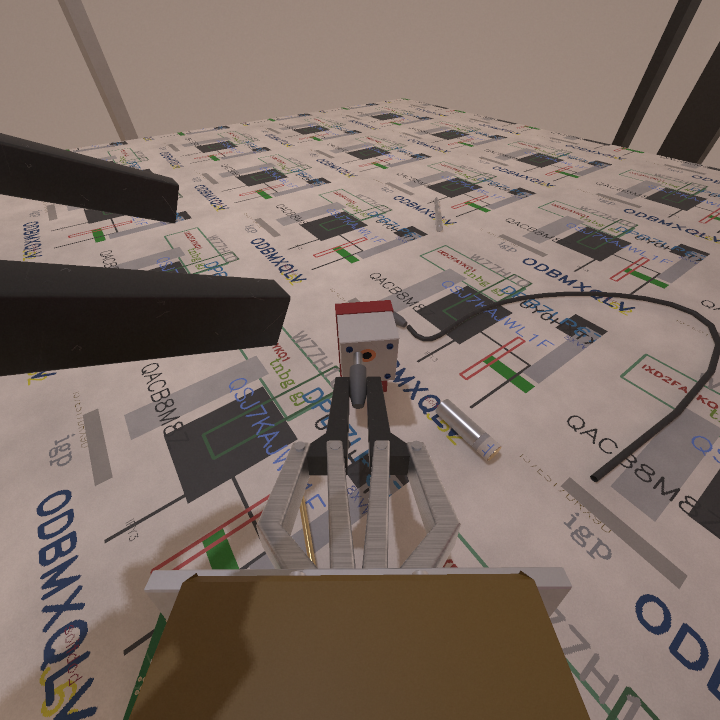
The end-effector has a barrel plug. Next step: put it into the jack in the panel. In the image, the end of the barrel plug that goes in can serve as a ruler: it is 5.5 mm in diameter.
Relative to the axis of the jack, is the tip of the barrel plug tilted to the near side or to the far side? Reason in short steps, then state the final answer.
Tip at (357, 353)
30 mm back along its center line: (358, 397)
If it were straight, that would be at (363, 392)
The difference has a component of 5.3 px to the far side
At about 1.11 px/mm, that's 5.3 / 1.11 = 4.8 mm
Its rear end leans asin(4.8 / 30) = 9° that way, so its tip points to the near side
Final answer: Near side

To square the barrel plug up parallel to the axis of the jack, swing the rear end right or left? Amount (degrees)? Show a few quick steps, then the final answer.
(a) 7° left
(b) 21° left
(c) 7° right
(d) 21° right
Tip at (357, 353)
30 mm back along its center line: (358, 397)
If it were straight, that would be at (363, 392)
The difference has a component of 6.3 px left
At about 1.82 px/mm, that's 6.3 / 1.82 = 3.5 mm
Its rear end leans asin(3.5 / 30) = 7° that way, so its tip points right
Final answer: c

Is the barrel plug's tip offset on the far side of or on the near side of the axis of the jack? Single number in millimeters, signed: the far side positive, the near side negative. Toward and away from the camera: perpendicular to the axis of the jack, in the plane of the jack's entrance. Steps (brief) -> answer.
Tip at (357, 353), jack at (366, 355)
Gap along the axis ≈ 0.5 mm
Pushed straight in, it lands at (357, 352)
Its miss has a component of 4.3 px to the near side
Scale that way ≈ 1.14 px/mm
Offset = 4.3 / 1.14 = 3.8 mm
Final answer: -3.8

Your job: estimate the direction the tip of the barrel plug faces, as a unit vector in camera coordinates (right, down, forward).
[-0.01, -0.83, 0.56]

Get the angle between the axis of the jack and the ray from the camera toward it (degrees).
46°

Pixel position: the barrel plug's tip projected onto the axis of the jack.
(367, 356)
